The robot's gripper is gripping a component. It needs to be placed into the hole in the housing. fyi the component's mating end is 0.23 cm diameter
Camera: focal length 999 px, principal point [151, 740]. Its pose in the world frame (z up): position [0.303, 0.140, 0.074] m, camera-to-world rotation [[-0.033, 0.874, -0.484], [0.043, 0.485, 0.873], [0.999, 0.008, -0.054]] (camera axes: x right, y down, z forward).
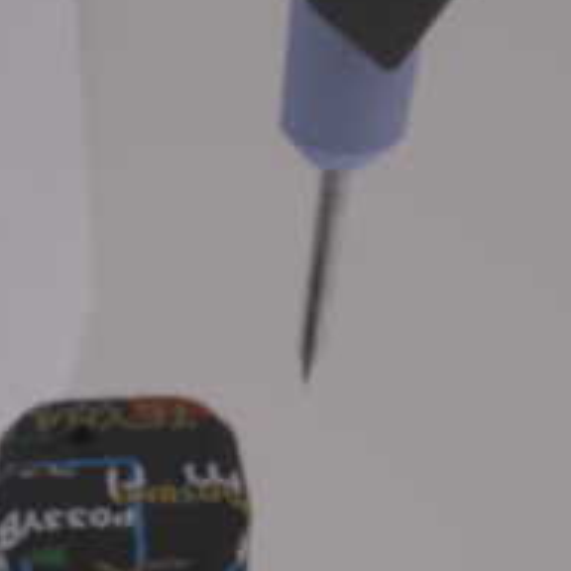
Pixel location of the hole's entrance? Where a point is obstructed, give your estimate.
[81, 435]
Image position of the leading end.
[306, 386]
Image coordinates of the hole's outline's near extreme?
[79, 444]
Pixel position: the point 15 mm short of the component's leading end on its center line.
[329, 217]
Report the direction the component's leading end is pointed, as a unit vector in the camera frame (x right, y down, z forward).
[0.01, 0.58, 0.82]
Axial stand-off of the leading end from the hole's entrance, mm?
0.2 mm
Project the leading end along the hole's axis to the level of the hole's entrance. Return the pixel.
[306, 388]
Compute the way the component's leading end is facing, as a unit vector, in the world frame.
[0.11, 0.99, -0.03]
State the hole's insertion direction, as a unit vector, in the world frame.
[0.25, 0.97, -0.02]
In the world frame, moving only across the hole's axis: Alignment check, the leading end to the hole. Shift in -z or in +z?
-z
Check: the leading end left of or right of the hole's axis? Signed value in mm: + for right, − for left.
19.5
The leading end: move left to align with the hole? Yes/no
Yes
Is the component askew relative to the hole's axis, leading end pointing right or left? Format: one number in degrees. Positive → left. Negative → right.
0.8
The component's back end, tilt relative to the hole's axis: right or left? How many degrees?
0.8° right
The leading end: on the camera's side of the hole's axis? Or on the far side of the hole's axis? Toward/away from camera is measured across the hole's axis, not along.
Far side
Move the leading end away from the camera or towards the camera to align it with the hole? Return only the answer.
Towards
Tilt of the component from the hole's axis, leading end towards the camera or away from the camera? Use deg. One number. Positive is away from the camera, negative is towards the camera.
7.8
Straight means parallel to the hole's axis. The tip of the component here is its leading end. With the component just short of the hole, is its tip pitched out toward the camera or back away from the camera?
Back away from the camera
